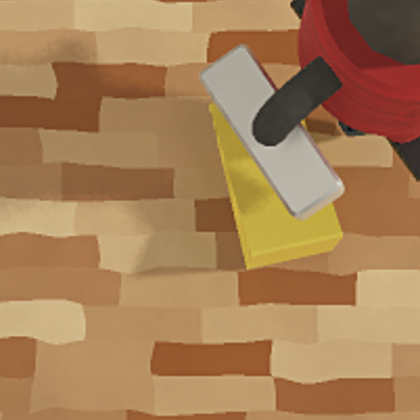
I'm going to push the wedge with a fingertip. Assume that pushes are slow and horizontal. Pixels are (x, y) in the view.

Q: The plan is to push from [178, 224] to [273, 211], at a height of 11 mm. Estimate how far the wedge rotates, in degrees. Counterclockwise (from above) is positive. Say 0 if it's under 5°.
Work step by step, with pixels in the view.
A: In the view, it goes mostly right.
The center of mass is at [277, 195].
The push's line passes below the center of mass.
Pushing right, below the center of mass, turns it counterclockwise.
Answer: 24
